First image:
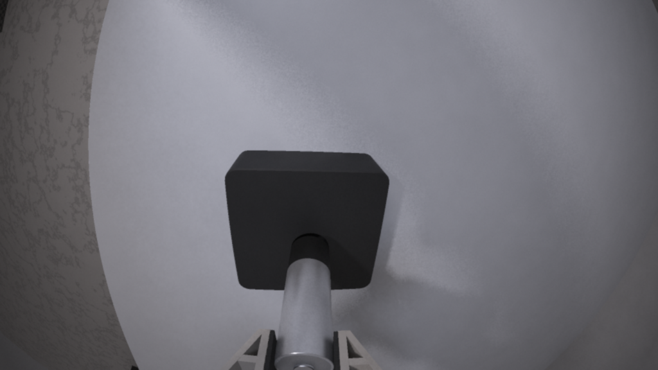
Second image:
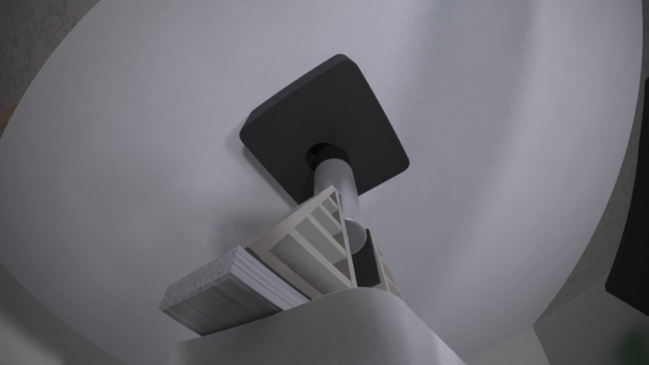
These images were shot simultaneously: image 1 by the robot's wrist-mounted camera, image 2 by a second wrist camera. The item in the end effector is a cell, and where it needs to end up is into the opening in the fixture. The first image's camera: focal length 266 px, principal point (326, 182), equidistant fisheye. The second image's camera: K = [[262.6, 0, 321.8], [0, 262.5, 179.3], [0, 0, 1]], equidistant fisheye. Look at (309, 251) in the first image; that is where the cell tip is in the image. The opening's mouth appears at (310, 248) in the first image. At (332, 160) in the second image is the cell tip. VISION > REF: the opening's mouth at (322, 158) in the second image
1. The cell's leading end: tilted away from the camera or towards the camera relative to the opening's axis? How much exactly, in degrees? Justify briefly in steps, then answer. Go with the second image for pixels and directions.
If it were straight, the cell would be seen about 30° from end-on
It's seen about 26° from end-on
Its tail end leans 30 - 26 = 4° towards the camera, so its leading end points away from the camera
=> 4° away
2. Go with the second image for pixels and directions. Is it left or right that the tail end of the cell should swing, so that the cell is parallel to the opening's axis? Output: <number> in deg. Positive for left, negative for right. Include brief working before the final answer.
Leading end at (332, 160)
20 mm back along its center line: (333, 176)
If it were straight, that would be at (335, 178)
The difference has a component of 1.3 px left
At about 1.83 px/mm, that's 1.3 / 1.83 = 0.7 mm
Its tail end leans asin(0.7 / 20) = 2° that way, so its leading end points right
=> -2
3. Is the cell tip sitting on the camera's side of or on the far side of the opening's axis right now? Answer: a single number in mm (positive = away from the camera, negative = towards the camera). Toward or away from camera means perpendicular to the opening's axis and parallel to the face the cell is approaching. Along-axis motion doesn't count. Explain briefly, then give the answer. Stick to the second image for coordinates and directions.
The second image: leading end at (332, 160), opening at (322, 158)
The first image: leading end at (309, 251), opening at (310, 248)
Let g be the gap along the axis, d the offset away from the second image's camera, and s the offset to the right in the second image
s ≈ 5.6 mm
In the second image it looks 2.3 mm out along the axis: 0.49 g + 0.87 d - 0.03 s = 2.3
In the first image it looks -0.2 mm across the axis (right is positive): 0.87 d + 0.5 s = -0.2
Solving: g = 11.2 mm, d = -3.4 mm
=> -3.4
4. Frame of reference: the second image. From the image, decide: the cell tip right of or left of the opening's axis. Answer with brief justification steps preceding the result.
Leading end at (332, 160), opening at (322, 158)
Gap along the axis ≈ 11.2 mm
Pushed straight in, it lands at (330, 152)
Its miss has a component of 8.5 px right
Scale that way ≈ 1.54 px/mm
Offset = 8.5 / 1.54 = 5.5 mm
=> Right
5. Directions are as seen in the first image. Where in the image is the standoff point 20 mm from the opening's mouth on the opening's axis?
(311, 270)
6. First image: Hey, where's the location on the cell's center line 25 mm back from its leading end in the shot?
(308, 283)
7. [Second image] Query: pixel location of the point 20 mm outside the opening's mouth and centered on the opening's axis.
(324, 174)
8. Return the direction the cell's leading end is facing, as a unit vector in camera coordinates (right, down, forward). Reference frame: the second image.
[-0.01, -0.50, 0.87]
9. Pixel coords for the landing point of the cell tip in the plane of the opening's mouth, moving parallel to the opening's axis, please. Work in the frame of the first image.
(309, 239)
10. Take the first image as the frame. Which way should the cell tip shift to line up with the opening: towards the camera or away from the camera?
Away
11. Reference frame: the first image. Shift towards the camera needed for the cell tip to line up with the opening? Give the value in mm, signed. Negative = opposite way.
-6.5
